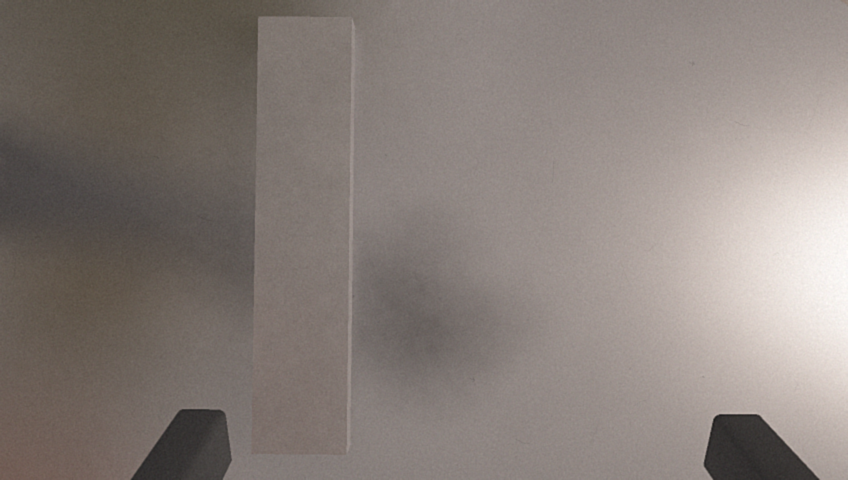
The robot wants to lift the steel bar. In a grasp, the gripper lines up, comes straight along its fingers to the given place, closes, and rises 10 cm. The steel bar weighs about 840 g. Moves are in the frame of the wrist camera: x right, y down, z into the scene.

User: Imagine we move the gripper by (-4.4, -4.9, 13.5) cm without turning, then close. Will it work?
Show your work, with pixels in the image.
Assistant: Open fingertips: (241, 227) and (461, 229)
Their height above the table: 0.8 cm
Way in: clear.
The fingers overlap it by 0.7 cm from their tips.
Width at the pads: 4.3 cm
Once gripped, the pads press on it head-on.
Weight: about 840 g
Center of mass: (305, 234)
The pads can hold that.
Answer: Yes
